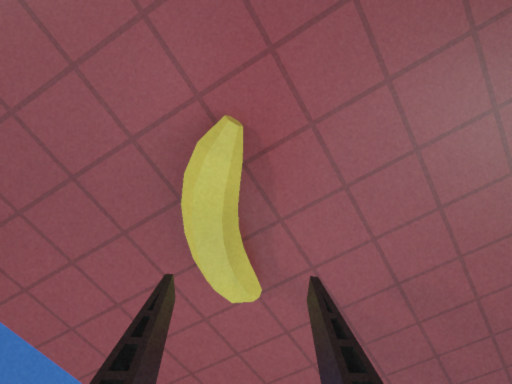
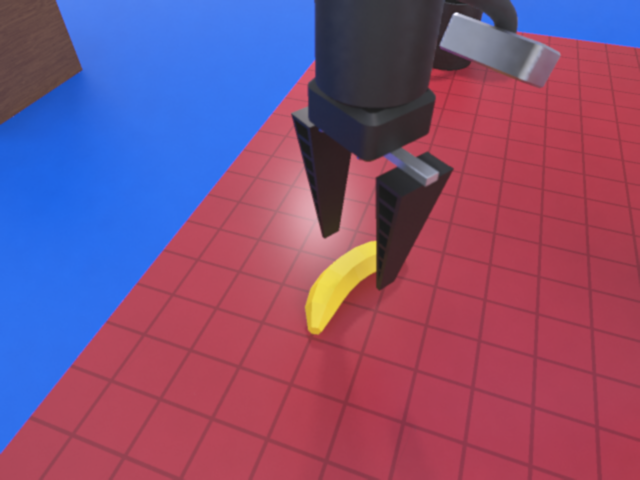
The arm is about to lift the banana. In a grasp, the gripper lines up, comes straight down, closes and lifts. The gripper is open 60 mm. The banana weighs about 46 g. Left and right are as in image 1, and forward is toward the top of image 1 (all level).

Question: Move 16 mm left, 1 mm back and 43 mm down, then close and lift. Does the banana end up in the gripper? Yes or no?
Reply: Yes
